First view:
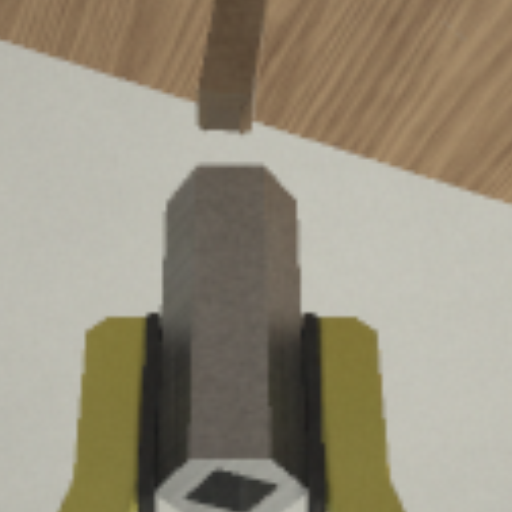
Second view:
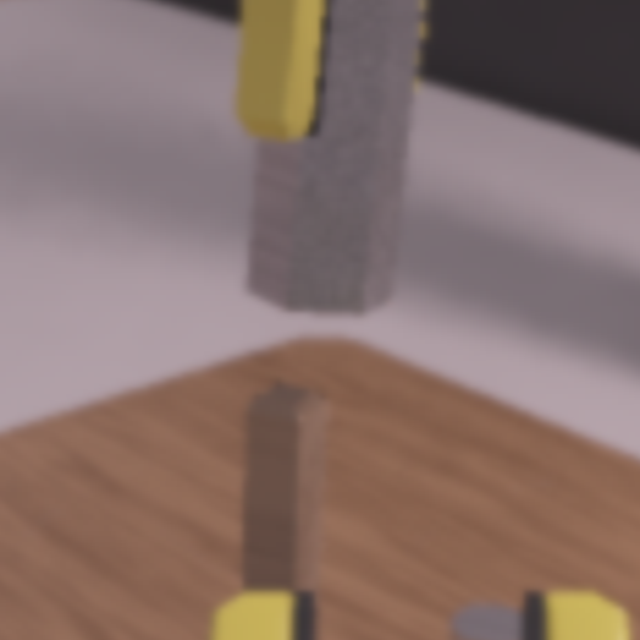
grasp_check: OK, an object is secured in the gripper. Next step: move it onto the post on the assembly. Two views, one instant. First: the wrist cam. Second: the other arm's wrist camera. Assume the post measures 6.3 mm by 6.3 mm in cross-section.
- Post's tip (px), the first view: (223, 120)
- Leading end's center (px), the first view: (231, 200)
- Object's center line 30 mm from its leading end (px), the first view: (231, 441)
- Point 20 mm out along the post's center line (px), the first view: (200, 259)
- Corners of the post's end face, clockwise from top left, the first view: (200, 103), (245, 106), (245, 137), (201, 133)
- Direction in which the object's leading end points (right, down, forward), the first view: [0.00, -0.74, 0.67]
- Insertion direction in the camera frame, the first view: [0.11, -0.74, 0.66]
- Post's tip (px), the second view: (287, 392)
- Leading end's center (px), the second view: (319, 297)
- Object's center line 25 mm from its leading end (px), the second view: (342, 47)
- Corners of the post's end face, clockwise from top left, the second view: (252, 395), (276, 378), (322, 389), (298, 407)
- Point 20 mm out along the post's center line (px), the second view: (294, 203)
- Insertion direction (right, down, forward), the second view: [-0.06, 0.92, 0.38]
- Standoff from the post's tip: 10 mm
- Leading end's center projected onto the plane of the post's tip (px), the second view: (315, 389)
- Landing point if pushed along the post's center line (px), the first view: (241, 133)

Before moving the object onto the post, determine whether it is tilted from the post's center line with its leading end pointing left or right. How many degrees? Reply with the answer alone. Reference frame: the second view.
Left, 3 degrees

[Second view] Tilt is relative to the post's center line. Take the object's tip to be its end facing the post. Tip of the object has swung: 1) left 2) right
1

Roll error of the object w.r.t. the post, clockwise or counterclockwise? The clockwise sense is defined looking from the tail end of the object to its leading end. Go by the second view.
Clockwise

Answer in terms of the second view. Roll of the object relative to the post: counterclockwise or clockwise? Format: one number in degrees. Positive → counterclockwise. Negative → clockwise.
-29

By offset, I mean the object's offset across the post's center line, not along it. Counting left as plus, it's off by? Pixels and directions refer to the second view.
-3 mm

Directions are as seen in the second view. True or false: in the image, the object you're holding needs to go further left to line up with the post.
True

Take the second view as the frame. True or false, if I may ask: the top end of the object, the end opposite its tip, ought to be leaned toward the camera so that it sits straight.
True

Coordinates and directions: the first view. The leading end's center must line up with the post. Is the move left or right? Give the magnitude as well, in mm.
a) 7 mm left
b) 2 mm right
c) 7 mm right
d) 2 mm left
d

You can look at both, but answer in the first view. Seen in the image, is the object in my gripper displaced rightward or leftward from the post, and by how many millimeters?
Rightward, 2 mm
